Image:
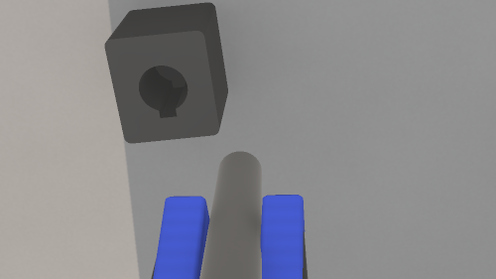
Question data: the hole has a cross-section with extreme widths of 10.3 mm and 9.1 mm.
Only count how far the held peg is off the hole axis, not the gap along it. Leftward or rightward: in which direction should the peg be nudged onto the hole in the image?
Leftward
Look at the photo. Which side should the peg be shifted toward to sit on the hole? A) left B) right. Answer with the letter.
A
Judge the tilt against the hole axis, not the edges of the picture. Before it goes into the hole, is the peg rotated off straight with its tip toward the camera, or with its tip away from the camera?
It's rotated with its tip away from the camera.
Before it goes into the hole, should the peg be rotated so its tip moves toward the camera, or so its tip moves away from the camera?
It should be rotated so its tip moves toward the camera.
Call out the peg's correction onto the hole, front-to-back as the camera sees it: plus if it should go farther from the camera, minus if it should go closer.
-8.2 mm
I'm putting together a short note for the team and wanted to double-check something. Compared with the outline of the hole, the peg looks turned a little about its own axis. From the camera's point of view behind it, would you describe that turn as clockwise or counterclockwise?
Clockwise
